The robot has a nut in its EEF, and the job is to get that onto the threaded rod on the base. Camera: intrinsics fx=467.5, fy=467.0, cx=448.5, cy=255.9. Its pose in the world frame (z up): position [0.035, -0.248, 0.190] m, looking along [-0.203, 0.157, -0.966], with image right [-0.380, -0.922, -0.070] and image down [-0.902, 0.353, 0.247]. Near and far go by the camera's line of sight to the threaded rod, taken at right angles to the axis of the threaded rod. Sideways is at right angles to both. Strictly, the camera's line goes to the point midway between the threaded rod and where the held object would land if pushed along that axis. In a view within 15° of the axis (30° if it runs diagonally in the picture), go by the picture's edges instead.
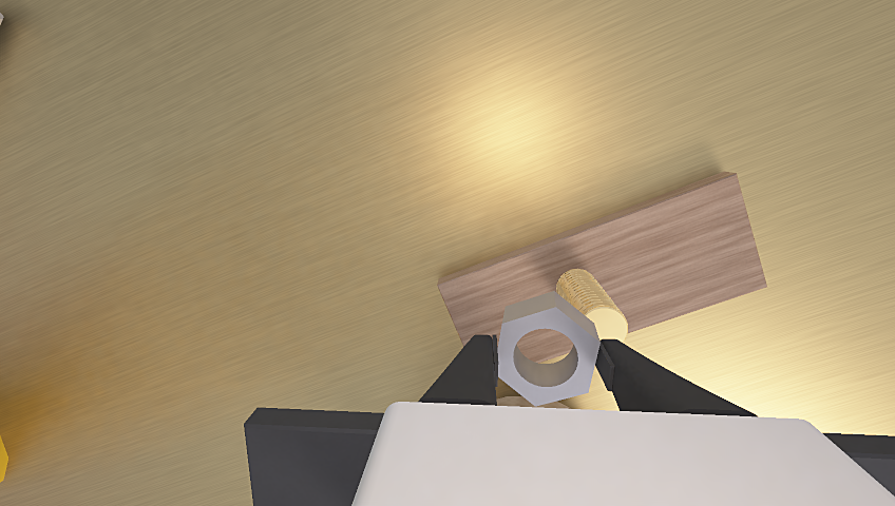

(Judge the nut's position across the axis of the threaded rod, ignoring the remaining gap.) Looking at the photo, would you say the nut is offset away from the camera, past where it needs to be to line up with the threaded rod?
No
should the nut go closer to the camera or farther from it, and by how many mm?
farther from the camera, 9 mm
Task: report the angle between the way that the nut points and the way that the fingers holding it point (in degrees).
6
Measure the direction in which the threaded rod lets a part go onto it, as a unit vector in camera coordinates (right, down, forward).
[0.07, -0.25, 0.97]
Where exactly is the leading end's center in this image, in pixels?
(544, 337)
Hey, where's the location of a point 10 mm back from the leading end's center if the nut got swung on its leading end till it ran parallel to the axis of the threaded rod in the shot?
(549, 352)
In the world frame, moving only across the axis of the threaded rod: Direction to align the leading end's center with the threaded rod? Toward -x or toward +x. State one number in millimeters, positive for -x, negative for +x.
8
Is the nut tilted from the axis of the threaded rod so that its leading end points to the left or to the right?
right
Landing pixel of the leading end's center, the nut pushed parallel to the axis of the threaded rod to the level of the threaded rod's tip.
(541, 327)
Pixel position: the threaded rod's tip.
(602, 330)
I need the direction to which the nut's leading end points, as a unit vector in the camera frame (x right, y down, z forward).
[0.18, -0.24, 0.95]
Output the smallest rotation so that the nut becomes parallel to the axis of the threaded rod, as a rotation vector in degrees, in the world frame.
[6, -2, 0]
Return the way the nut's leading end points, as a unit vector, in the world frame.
[-0.04, -0.10, -0.99]
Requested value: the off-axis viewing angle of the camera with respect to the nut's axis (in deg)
24
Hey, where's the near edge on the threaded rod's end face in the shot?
(593, 310)
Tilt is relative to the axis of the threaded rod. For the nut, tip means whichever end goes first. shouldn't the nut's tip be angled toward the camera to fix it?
yes
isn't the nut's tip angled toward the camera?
no
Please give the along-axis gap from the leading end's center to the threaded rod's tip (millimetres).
8
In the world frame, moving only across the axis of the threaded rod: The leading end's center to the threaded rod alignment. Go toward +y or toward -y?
-y
